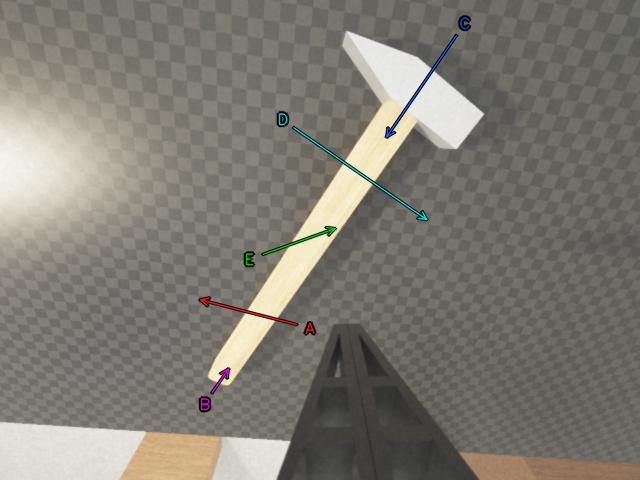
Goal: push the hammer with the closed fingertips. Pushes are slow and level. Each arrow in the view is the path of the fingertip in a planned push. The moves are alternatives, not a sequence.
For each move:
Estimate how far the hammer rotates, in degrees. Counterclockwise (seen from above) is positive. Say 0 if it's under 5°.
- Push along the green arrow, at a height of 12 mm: 16
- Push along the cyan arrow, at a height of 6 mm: 62
